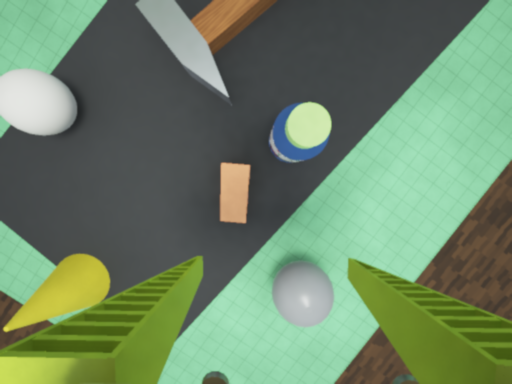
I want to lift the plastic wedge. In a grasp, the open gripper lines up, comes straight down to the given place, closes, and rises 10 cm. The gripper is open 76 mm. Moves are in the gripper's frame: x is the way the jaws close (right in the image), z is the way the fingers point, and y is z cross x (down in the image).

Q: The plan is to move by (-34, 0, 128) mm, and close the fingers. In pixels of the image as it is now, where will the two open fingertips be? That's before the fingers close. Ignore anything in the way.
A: (198, 217) and (270, 218)

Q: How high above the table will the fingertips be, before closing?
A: 5 mm

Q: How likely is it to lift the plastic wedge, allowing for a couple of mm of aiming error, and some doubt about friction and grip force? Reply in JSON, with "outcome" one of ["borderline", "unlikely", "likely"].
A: {"outcome": "borderline"}

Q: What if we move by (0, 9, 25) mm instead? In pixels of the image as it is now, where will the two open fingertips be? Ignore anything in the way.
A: (211, 263) and (332, 265)

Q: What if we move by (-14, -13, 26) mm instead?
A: (189, 228) and (310, 230)
